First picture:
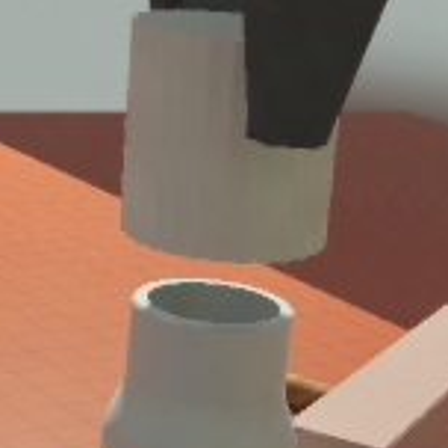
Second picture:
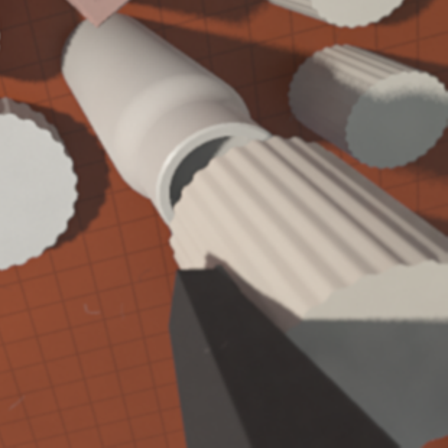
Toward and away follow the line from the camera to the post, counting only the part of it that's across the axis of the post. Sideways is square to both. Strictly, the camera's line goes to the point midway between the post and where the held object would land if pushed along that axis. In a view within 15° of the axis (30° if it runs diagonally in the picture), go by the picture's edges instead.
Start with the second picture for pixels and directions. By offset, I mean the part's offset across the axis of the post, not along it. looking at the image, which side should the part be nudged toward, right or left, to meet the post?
left
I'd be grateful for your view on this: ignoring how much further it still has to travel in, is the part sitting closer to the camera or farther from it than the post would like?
farther
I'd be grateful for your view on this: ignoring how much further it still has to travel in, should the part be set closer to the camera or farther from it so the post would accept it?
closer
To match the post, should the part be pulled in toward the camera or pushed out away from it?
Pulled in
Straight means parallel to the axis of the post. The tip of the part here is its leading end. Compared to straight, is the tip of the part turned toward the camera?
Yes
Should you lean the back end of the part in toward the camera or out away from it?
toward
